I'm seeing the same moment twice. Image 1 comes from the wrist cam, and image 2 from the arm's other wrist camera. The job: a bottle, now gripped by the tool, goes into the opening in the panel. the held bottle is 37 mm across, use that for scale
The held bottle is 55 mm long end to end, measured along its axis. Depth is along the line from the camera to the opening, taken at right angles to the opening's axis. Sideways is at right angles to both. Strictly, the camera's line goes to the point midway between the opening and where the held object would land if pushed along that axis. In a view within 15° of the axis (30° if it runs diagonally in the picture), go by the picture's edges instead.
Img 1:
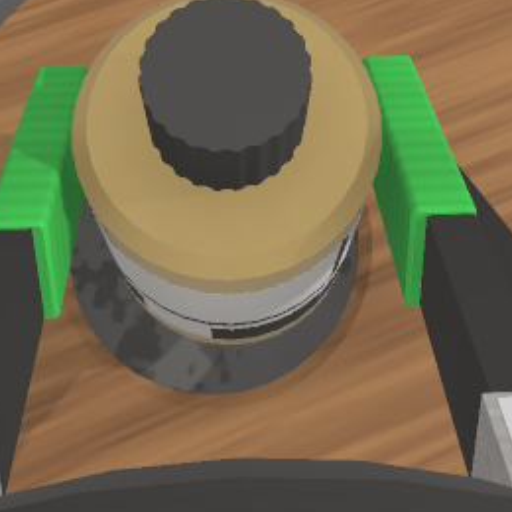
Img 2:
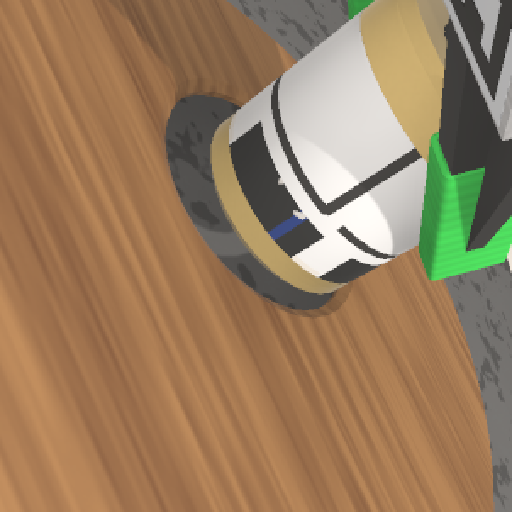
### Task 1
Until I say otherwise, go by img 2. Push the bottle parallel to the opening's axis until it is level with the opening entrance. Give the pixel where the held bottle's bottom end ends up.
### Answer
(278, 209)
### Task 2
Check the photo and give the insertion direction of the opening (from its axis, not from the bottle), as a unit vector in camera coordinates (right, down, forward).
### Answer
[-0.76, 0.42, 0.49]
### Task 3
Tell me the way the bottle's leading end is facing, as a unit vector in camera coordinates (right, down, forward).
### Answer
[-0.76, 0.42, 0.49]
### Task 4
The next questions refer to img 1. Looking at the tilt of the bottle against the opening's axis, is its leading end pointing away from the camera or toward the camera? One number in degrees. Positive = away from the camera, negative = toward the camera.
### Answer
0
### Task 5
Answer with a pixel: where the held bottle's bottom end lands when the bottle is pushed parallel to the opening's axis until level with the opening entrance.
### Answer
(230, 223)
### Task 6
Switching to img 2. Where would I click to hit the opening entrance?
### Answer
(269, 195)
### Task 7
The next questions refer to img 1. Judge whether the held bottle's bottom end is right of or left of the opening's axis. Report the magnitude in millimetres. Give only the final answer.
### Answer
right, 2.7 mm
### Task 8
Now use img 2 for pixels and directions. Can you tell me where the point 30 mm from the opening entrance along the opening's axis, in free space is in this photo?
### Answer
(398, 106)
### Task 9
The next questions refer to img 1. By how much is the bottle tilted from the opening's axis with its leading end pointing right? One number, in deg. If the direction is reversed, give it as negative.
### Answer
0
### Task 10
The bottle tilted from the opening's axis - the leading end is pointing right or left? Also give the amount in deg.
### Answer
0 deg
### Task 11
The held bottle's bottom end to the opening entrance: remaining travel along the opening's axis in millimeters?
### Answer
0.1 mm
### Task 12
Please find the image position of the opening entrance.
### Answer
(213, 233)
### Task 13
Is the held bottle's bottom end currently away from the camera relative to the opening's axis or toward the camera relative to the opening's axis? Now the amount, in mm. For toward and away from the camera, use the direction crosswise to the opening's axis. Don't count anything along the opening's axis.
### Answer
away, 1.5 mm
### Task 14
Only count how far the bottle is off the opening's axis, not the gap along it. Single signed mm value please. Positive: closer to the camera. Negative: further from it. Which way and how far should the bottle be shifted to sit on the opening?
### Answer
1.5
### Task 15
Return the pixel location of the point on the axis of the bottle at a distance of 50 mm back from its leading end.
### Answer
(225, 89)
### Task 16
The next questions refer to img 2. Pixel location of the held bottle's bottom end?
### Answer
(279, 209)
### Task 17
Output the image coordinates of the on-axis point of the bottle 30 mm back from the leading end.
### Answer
(409, 122)
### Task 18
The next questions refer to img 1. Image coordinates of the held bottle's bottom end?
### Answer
(230, 223)
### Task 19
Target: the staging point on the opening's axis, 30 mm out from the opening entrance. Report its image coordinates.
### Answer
(207, 167)
